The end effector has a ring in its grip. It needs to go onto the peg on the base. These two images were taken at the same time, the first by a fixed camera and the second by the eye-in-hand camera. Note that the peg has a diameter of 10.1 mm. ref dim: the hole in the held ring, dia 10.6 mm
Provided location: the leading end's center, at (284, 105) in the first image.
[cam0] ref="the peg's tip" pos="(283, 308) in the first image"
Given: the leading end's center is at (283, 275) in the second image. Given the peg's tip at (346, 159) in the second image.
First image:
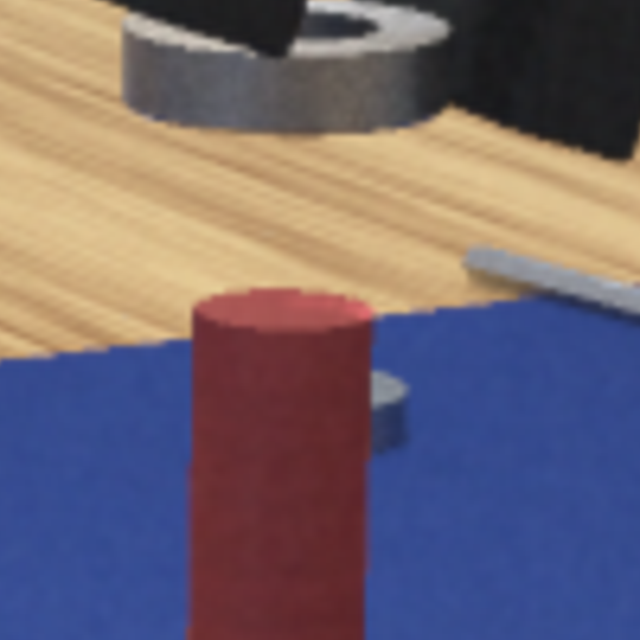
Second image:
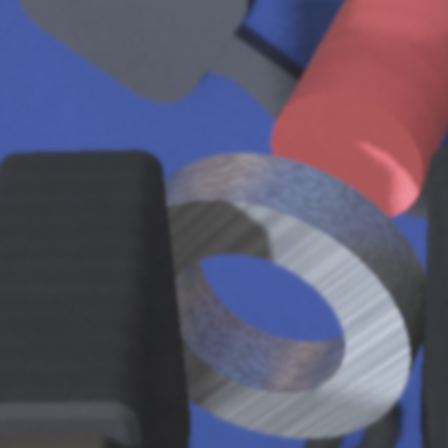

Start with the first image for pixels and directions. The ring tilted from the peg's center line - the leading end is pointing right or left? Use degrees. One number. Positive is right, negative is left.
0
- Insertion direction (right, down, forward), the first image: [-0.02, 0.97, 0.26]
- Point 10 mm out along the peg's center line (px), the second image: (295, 259)
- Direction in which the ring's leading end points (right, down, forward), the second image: [0.33, -0.67, 0.66]
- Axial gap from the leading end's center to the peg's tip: 11.6 mm
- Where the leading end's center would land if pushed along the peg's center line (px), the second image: (343, 157)
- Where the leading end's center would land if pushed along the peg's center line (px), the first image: (279, 308)
